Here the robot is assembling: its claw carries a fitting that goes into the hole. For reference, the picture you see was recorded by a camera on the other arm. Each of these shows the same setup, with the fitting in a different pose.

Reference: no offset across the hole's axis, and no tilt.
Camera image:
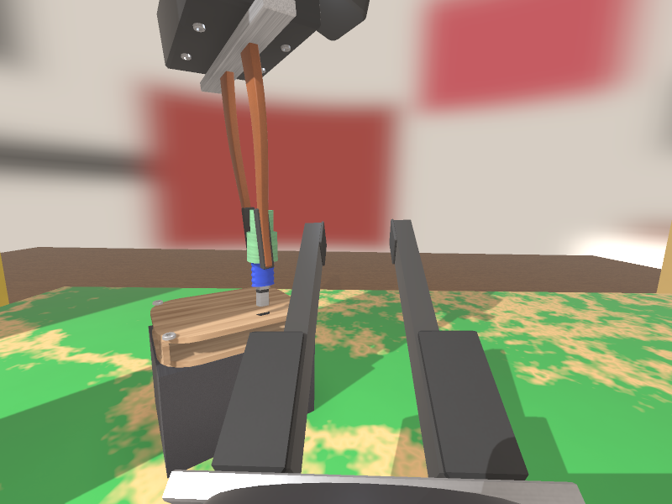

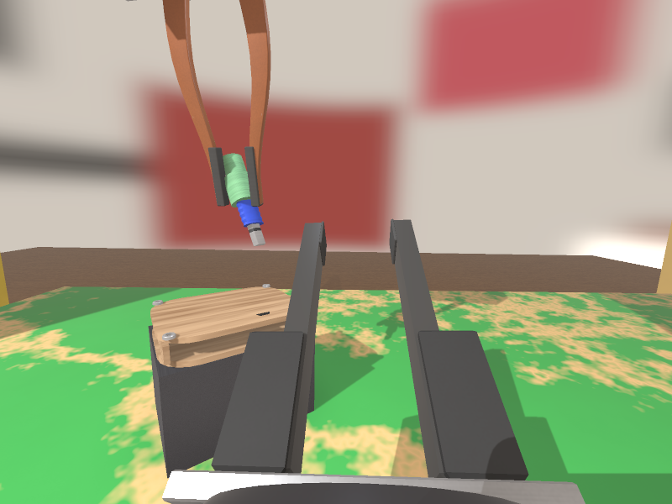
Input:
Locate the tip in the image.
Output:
(260, 244)
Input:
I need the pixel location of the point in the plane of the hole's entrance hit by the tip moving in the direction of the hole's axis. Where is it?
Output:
(262, 311)
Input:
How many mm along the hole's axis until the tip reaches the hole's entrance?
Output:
45 mm

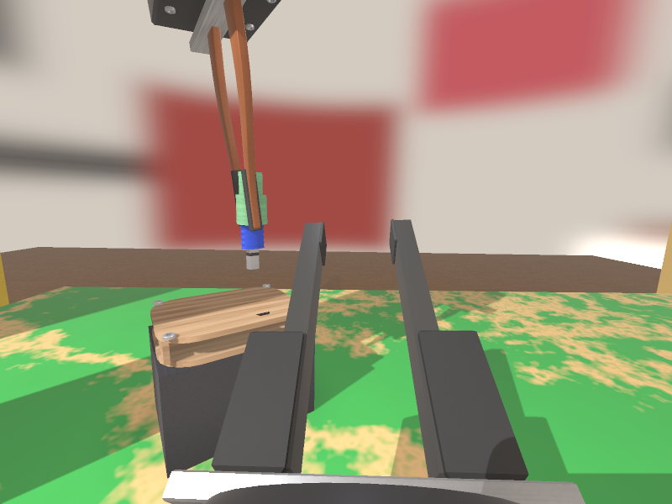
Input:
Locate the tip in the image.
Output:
(253, 268)
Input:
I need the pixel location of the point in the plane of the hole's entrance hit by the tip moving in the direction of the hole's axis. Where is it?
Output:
(255, 310)
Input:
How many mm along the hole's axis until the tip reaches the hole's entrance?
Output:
29 mm

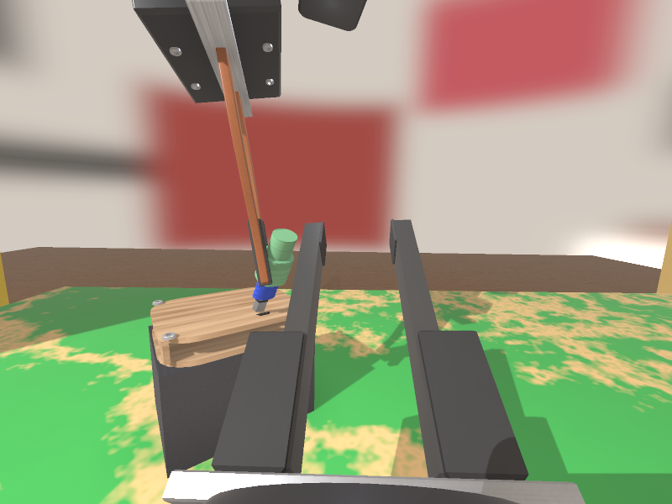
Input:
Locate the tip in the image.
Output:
(259, 309)
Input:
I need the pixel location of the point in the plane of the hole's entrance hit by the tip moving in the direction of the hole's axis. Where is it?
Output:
(259, 313)
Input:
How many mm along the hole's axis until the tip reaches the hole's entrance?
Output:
3 mm

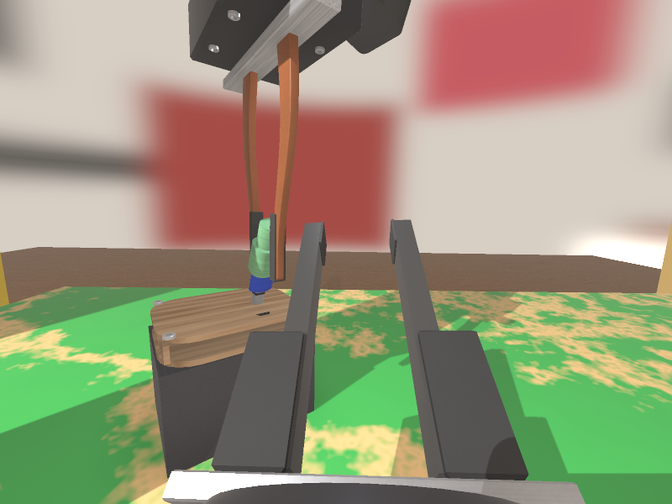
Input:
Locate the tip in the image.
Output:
(257, 302)
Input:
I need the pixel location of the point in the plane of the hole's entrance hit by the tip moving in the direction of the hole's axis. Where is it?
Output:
(257, 312)
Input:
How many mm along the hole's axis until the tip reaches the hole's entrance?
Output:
7 mm

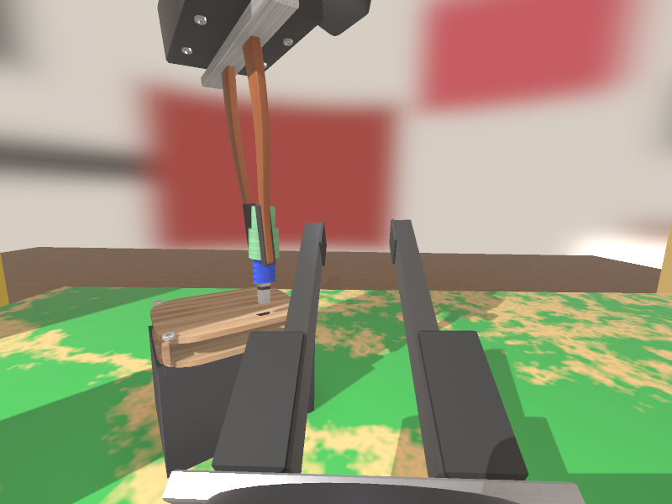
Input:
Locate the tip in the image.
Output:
(265, 302)
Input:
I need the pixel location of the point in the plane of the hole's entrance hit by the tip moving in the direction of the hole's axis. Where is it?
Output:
(265, 314)
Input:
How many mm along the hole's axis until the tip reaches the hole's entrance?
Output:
8 mm
